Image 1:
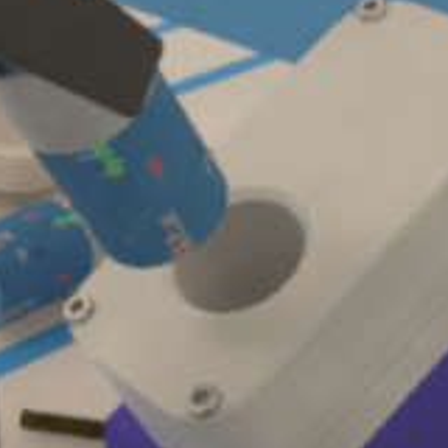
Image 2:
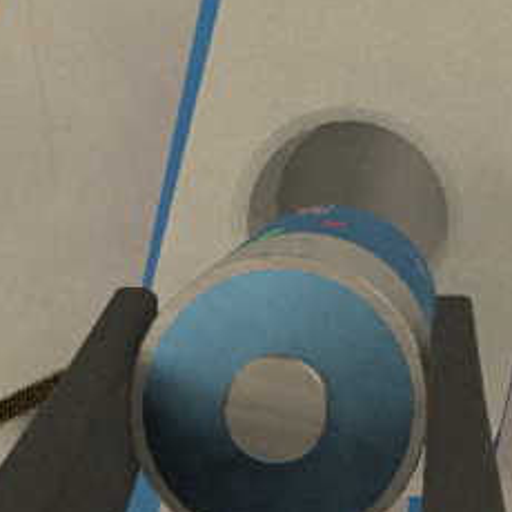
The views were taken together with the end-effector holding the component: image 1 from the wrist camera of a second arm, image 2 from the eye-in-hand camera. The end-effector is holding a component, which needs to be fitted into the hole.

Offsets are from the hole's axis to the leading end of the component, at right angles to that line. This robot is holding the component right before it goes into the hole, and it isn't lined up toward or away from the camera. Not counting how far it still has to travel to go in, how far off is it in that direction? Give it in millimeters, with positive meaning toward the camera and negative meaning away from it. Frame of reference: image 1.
+4 mm
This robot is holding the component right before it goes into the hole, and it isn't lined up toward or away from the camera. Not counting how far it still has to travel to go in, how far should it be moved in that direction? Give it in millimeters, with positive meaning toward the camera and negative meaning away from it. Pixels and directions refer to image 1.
-4 mm
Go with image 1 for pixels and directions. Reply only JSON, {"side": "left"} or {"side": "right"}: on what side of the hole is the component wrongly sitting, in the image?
{"side": "left"}
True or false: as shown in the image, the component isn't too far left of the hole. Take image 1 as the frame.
False
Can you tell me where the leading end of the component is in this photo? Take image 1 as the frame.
(163, 212)
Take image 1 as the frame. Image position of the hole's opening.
(234, 248)
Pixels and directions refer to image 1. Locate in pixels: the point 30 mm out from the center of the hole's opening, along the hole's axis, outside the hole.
(171, 149)
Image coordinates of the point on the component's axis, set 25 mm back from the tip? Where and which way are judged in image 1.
(104, 123)
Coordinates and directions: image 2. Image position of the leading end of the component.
(330, 314)
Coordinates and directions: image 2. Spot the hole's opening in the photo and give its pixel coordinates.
(346, 223)
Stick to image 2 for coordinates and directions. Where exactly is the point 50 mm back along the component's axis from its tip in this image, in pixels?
(277, 406)
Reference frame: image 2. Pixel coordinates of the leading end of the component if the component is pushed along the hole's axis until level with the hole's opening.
(345, 288)
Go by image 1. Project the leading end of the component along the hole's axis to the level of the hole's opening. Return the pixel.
(210, 283)
